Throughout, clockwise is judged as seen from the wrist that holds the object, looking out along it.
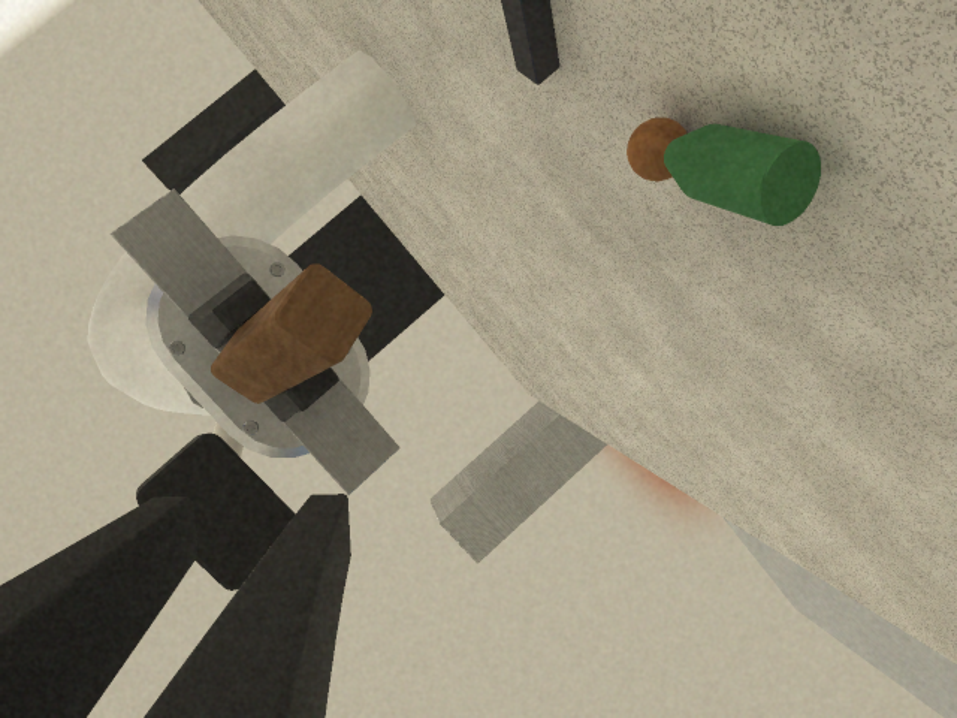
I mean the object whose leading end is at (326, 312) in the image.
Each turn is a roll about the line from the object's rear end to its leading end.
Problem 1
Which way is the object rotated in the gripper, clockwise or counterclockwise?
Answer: clockwise
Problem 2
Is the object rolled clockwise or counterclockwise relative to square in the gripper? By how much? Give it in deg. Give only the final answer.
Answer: 14 deg clockwise
